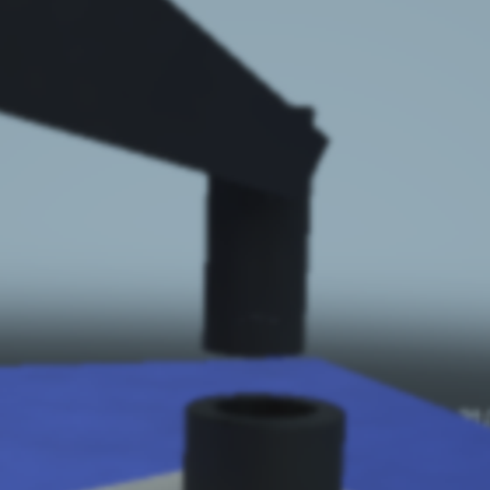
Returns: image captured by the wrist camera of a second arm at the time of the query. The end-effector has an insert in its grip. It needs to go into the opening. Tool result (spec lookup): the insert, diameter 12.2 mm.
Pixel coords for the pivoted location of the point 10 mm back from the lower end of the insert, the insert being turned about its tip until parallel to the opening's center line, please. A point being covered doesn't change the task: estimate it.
[256, 264]
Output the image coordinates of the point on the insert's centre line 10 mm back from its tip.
[256, 264]
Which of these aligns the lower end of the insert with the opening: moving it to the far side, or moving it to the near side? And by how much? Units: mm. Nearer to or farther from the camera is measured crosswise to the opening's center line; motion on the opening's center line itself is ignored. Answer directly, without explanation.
0 mm
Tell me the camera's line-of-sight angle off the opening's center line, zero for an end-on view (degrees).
79
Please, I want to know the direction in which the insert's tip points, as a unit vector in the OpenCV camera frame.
[-0.03, 0.97, 0.23]
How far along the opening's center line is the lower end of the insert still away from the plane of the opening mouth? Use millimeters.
7 mm
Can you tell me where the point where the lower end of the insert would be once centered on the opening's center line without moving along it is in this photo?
[267, 350]
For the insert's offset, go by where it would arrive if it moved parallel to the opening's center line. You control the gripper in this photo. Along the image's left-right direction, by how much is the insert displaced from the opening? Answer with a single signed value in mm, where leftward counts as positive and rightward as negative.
+2 mm
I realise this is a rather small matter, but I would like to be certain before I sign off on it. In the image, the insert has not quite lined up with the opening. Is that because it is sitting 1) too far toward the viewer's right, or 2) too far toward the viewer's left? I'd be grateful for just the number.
2
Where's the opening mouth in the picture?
[265, 407]
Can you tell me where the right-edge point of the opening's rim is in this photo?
[318, 409]
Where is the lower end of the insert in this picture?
[253, 350]
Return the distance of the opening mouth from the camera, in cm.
14.7 cm
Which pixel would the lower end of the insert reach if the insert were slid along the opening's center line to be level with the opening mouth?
[251, 407]
